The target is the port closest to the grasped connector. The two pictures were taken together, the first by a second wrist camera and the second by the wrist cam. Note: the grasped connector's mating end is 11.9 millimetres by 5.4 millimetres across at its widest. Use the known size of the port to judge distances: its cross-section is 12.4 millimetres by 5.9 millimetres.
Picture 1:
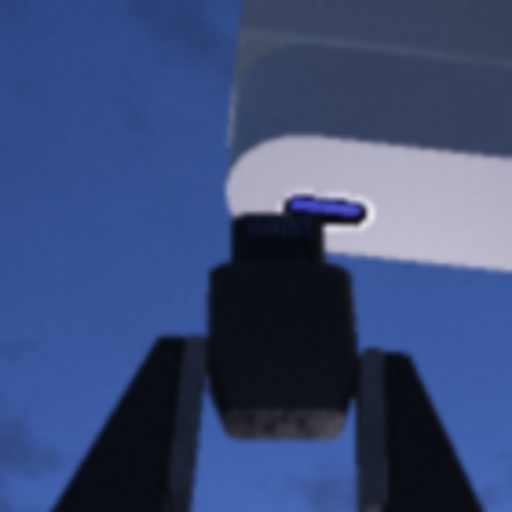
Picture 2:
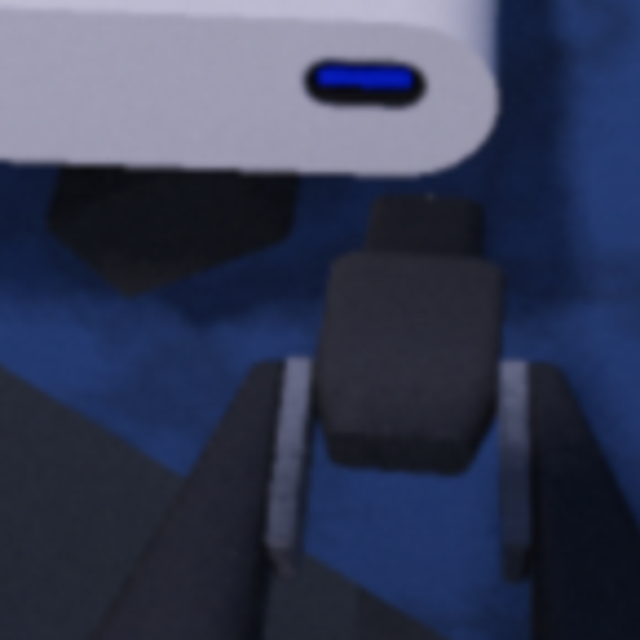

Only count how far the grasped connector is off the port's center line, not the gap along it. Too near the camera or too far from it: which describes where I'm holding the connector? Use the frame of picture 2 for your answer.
Too far from it.

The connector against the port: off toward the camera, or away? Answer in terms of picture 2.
away

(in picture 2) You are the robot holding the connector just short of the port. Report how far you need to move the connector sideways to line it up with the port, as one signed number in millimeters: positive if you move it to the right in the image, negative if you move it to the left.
-7.4 mm

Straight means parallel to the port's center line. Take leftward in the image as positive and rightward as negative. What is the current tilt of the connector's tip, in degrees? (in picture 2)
-4°

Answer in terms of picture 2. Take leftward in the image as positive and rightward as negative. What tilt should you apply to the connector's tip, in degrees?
4°

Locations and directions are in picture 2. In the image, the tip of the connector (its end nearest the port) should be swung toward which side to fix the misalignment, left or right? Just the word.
left
